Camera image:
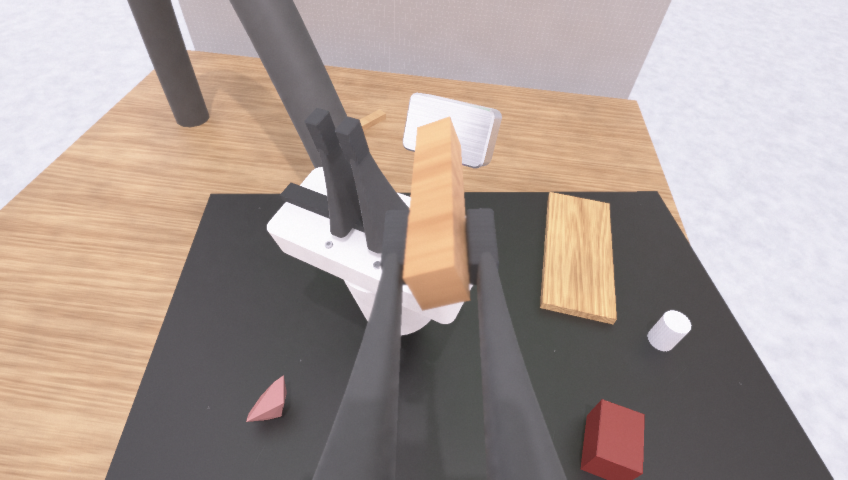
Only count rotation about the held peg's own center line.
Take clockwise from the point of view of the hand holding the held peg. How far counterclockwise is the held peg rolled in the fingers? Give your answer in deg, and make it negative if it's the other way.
+19
